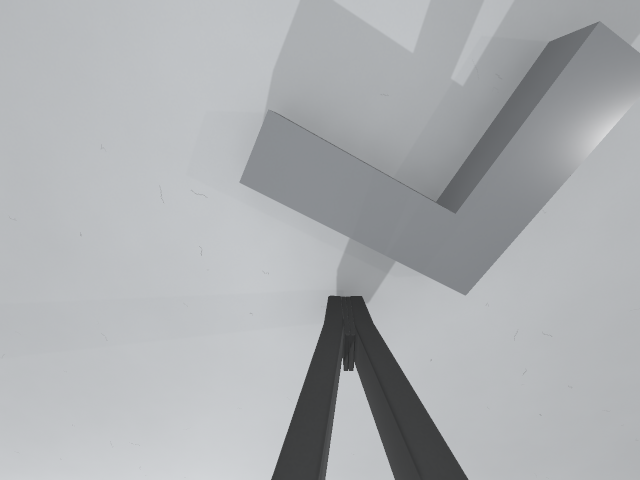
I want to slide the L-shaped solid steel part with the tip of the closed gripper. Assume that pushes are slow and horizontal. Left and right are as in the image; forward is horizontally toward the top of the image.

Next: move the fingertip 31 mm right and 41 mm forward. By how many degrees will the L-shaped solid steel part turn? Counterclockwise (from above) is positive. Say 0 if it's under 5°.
17

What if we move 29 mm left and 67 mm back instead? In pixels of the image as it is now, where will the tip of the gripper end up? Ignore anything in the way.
(289, 408)

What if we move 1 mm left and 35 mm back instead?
(339, 367)

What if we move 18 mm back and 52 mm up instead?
(354, 464)

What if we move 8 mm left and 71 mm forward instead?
(329, 156)
